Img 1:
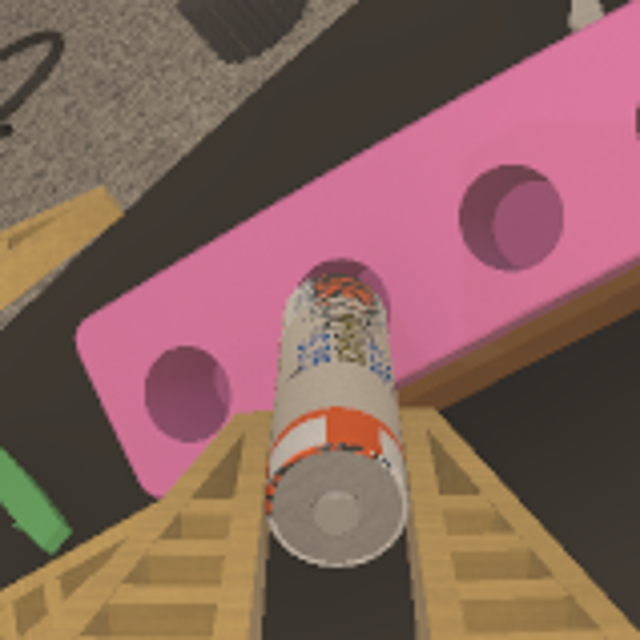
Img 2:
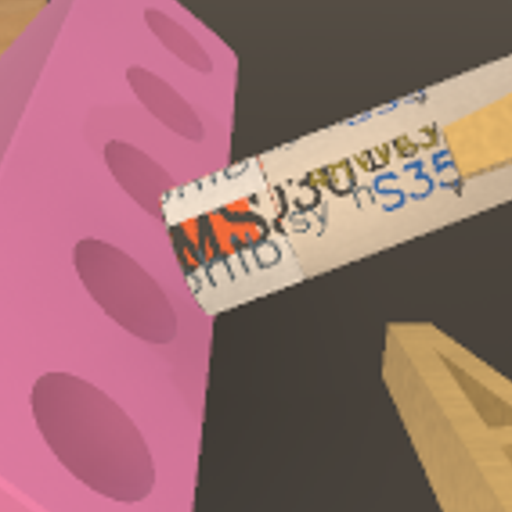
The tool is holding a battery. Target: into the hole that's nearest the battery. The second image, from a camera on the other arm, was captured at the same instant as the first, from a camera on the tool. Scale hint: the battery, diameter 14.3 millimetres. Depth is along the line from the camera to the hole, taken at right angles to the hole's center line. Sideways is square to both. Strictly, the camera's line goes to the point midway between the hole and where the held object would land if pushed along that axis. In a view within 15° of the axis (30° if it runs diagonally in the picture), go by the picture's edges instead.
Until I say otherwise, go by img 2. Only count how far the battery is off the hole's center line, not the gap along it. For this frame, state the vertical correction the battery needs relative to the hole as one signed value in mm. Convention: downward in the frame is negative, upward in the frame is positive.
+2 mm
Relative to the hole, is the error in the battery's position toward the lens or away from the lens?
Away from the lens
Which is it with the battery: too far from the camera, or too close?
Too far from the camera, 1 mm.
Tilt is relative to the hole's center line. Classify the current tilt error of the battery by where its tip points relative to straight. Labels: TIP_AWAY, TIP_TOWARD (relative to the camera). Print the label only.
TIP_TOWARD
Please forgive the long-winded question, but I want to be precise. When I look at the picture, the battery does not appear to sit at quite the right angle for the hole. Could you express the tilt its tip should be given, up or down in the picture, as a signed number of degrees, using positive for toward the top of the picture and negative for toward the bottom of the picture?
-23°
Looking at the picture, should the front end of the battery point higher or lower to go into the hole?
lower
